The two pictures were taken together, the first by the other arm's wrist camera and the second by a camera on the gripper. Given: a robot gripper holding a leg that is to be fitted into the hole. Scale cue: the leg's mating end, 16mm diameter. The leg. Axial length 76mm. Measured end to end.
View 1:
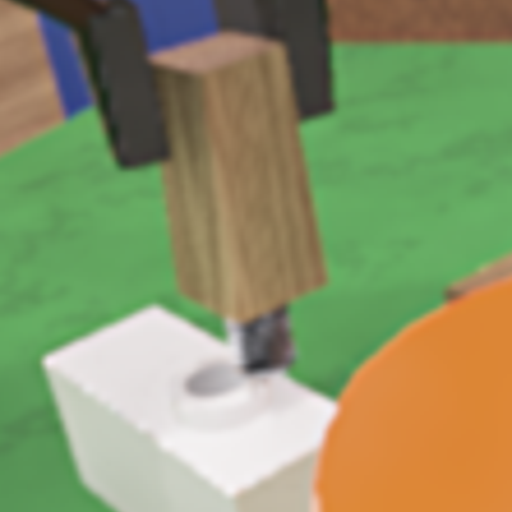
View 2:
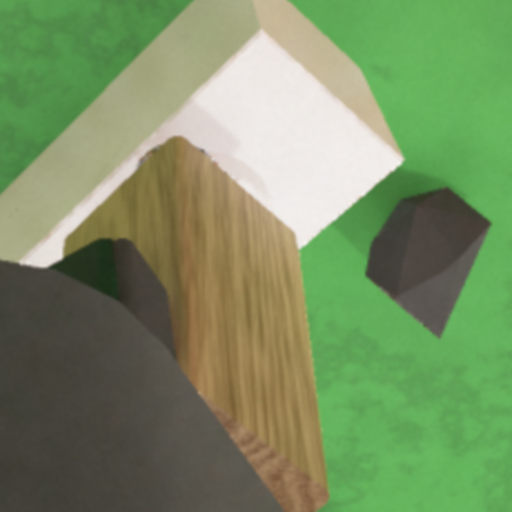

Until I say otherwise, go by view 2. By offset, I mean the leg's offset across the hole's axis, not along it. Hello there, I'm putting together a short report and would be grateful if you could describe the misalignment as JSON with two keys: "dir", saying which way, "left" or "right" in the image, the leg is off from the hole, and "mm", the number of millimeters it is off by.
{"dir": "left", "mm": 4.2}

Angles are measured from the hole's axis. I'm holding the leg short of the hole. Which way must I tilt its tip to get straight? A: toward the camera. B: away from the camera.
A

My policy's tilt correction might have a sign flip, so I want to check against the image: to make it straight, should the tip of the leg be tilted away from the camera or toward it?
The tip should be tilted toward the camera.

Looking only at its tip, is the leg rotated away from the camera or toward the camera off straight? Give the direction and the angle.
Away from the camera, 2°

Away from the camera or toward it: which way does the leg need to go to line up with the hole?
away
